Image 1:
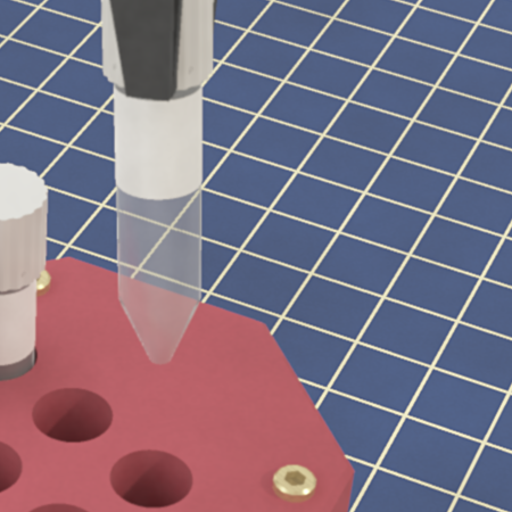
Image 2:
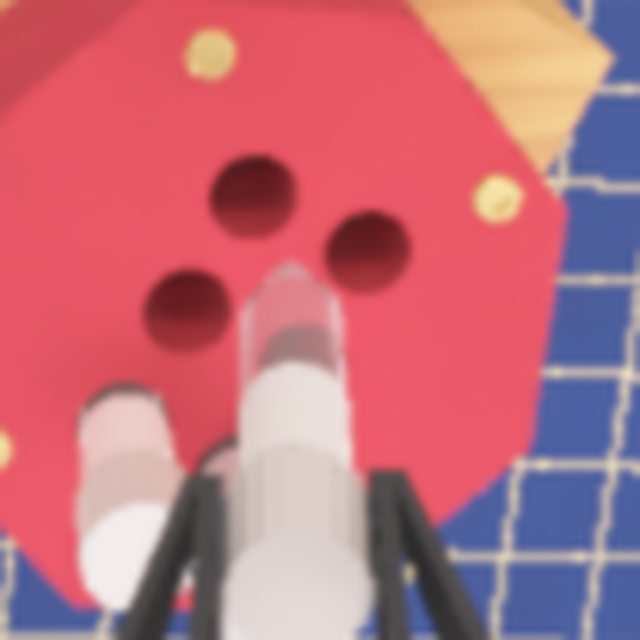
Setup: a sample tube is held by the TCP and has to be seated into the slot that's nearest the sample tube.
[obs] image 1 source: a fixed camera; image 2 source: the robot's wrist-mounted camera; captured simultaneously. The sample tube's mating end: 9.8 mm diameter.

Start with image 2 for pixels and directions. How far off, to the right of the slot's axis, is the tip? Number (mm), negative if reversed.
1.1
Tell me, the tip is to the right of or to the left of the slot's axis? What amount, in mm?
right, 1.1 mm
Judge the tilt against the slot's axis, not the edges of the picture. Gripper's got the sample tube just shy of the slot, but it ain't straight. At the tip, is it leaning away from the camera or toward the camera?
Toward
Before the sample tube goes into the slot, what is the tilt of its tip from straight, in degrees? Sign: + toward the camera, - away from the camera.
+4°
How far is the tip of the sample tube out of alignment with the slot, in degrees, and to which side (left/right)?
10 degrees, right
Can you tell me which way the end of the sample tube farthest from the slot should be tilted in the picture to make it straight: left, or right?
Right
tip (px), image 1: (160, 359)
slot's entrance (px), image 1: (151, 478)
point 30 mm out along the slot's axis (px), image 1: (165, 297)
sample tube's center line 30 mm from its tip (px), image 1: (158, 133)
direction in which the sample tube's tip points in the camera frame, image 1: [-0.01, 0.85, 0.52]
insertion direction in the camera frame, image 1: [-0.08, 0.75, 0.65]
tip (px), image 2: (290, 272)
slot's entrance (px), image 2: (253, 197)
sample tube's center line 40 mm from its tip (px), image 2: (296, 521)
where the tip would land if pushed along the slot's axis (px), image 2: (262, 194)
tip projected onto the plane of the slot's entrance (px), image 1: (150, 484)
